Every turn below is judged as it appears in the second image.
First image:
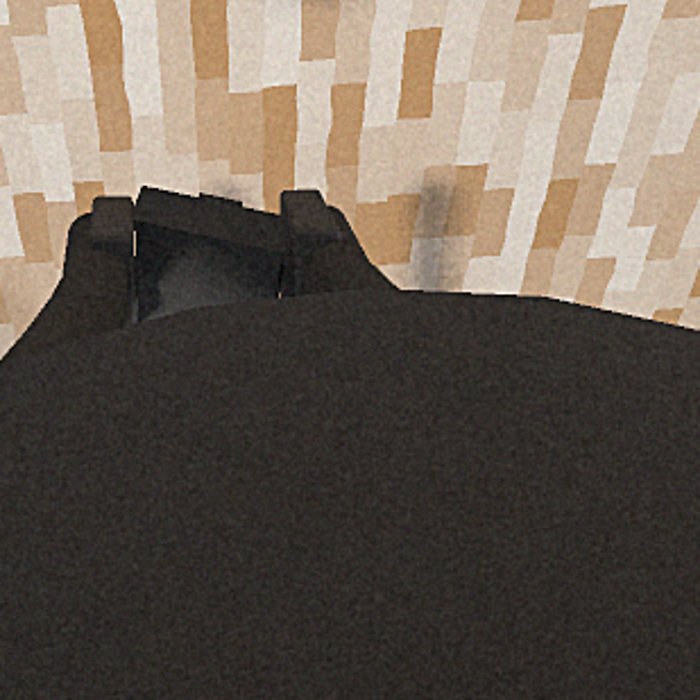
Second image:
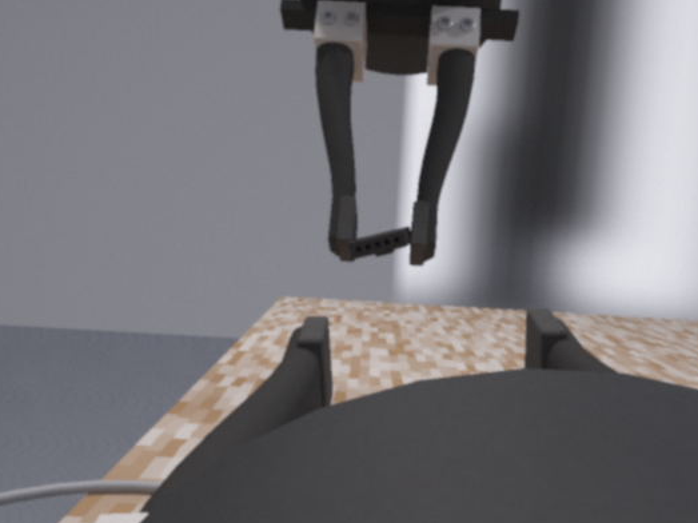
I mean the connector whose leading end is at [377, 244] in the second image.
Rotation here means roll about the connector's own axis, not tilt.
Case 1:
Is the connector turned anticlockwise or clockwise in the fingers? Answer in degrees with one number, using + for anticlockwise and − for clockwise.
17
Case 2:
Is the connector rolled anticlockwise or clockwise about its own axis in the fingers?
anticlockwise
